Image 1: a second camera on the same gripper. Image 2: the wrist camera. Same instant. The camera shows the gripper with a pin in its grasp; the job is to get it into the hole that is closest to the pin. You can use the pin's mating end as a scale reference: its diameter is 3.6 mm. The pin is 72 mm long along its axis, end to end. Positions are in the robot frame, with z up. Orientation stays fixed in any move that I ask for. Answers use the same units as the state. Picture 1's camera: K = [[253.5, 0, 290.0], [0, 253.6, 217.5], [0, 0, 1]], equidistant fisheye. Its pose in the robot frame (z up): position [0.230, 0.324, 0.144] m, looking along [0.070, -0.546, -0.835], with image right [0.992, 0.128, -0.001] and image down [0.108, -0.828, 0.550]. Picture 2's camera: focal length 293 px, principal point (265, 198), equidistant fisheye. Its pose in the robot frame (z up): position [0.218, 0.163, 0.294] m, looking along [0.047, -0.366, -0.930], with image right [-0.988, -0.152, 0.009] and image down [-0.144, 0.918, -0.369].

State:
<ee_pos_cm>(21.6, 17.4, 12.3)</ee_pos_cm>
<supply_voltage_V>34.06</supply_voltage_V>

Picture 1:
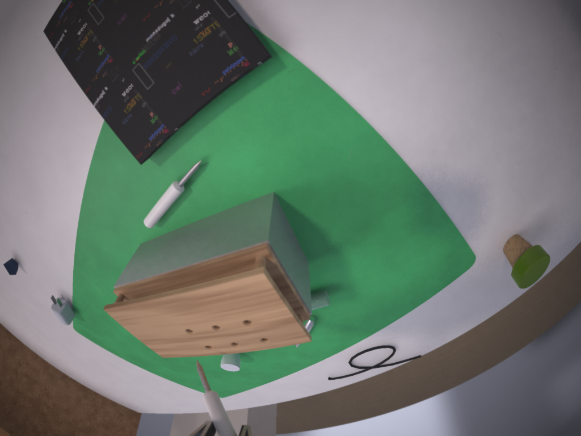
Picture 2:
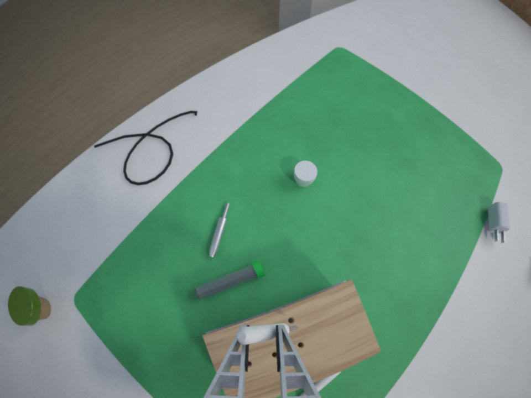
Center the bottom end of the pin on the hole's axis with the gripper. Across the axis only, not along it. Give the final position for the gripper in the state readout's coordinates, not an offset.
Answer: (22.1, 17.0, 12.3)
